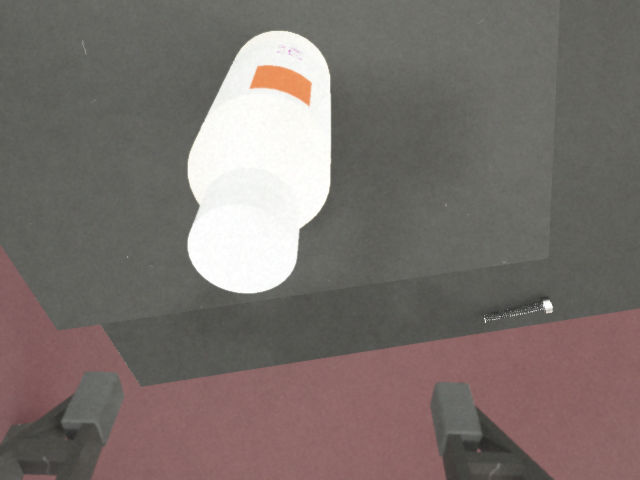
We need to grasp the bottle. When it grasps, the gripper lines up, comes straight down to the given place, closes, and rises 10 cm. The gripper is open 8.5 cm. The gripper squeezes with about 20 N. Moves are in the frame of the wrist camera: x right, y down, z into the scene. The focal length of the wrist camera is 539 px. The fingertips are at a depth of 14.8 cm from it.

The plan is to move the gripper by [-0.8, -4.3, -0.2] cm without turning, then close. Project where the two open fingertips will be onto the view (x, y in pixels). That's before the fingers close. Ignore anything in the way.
[88, 227] and [402, 237]

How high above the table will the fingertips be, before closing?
12.2 cm

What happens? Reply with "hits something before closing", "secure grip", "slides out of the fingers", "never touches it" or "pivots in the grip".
secure grip
